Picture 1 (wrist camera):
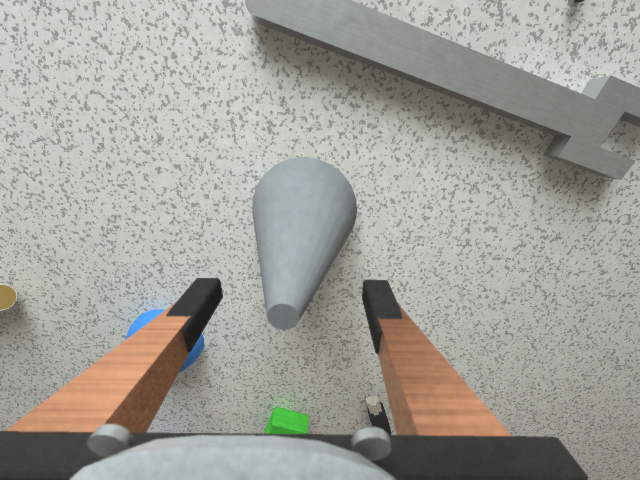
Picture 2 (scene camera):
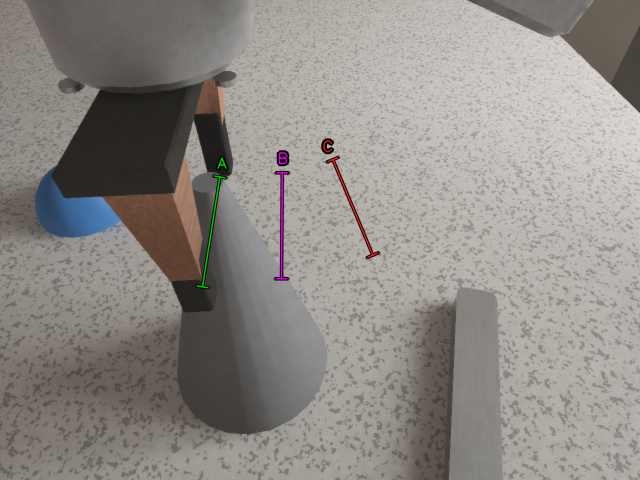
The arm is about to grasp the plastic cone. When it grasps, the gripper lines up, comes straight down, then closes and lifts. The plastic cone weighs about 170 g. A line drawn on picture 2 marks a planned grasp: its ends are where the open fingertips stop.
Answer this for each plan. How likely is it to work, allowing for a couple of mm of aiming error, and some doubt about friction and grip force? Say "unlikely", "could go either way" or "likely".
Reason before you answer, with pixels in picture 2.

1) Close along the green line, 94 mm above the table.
Open fingertips: [219, 176] and [202, 286]
Way in: clear.
The fingers overlap it by 18 mm from their tips.
Width at the pads: 19 mm
Once gripped, the pads press on it about 15° from head-on.
Weight: about 170 g
Center of mass: [243, 322], 2 mm horizontally from the middle of where it's gripped
The pads can hold that.
Answer: likely
